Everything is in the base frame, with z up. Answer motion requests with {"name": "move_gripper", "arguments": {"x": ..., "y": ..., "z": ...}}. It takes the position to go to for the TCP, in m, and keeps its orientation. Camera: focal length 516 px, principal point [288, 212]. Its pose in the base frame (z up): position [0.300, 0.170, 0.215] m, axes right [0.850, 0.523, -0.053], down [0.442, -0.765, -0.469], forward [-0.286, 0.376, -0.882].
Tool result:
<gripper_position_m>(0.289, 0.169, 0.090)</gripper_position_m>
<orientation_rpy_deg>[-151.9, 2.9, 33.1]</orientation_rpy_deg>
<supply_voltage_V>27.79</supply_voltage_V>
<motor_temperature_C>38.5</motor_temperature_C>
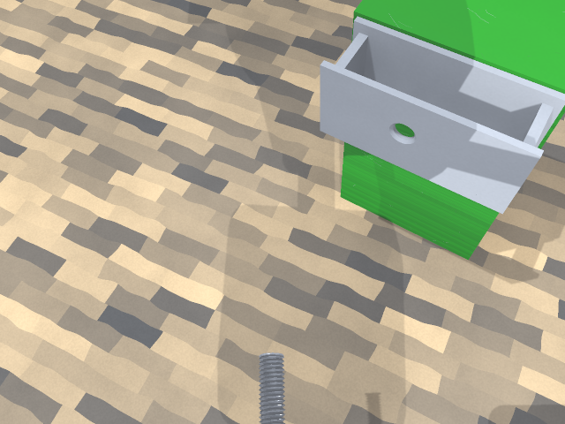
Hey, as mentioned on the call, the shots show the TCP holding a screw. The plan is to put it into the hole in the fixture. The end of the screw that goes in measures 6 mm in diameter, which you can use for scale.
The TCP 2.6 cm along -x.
{"name": "move_gripper", "arguments": {"x": 0.263, "y": 0.169, "z": 0.090}}

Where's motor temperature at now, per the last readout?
38.5 C
